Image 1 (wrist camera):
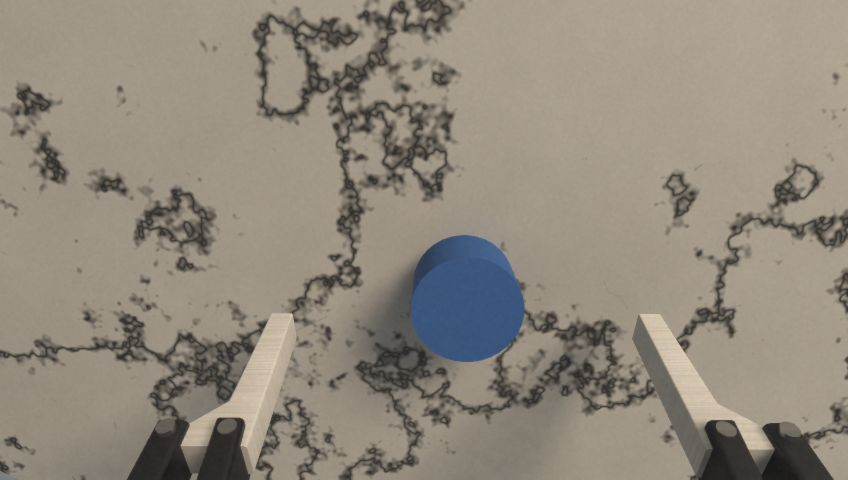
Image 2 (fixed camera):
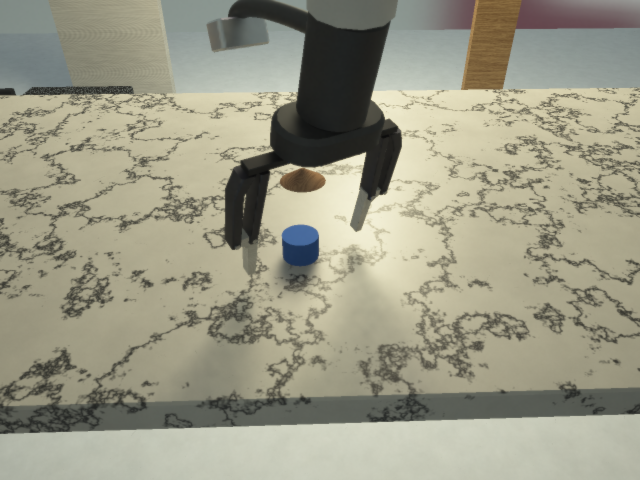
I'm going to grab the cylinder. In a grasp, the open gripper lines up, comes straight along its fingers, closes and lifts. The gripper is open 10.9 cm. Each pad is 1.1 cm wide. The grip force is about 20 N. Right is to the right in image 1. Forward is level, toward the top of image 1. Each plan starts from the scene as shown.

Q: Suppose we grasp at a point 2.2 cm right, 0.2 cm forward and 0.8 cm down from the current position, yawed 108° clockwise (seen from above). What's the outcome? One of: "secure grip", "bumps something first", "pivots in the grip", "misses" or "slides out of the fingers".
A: slides out of the fingers

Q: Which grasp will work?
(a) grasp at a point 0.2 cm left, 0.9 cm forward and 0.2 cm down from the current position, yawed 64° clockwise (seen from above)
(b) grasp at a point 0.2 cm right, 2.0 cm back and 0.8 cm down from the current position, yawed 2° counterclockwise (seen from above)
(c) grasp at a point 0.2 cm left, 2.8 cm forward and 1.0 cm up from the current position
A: (a)

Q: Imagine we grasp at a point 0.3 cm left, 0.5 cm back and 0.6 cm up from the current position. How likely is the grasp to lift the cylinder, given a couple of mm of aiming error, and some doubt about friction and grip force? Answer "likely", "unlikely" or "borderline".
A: unlikely
